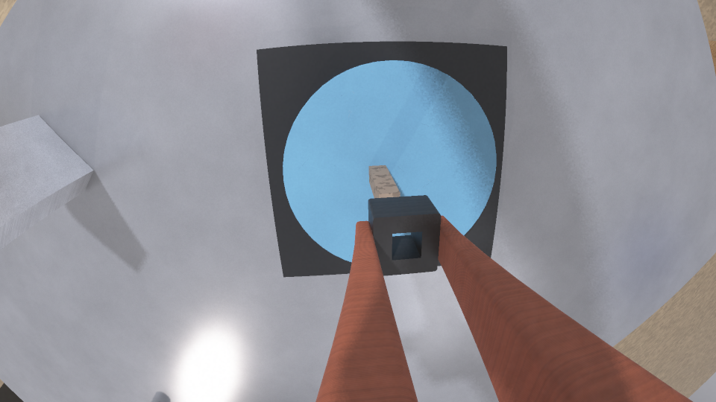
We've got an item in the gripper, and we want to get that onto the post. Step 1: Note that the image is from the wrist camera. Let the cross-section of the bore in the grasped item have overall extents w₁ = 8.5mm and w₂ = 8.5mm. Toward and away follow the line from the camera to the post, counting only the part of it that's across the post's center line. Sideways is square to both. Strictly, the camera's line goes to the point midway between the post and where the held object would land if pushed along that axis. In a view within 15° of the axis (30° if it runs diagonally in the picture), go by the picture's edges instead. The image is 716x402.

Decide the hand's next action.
It's lined up and straight, so slide it straight on.
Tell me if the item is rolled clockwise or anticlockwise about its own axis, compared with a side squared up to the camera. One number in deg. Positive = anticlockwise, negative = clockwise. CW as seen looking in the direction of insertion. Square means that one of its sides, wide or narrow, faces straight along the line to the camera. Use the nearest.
-20.0
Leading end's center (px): [398, 224]
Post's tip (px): [389, 203]
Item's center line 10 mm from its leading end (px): [404, 238]
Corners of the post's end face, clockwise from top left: [378, 194], [400, 192], [400, 212], [379, 214]
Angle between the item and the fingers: 0.1 deg
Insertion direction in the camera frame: [-0.07, -0.37, 0.93]
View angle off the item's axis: 27.4 deg
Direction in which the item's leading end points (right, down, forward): [-0.07, -0.37, 0.93]
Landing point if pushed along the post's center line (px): [389, 202]
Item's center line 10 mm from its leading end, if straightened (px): [404, 238]
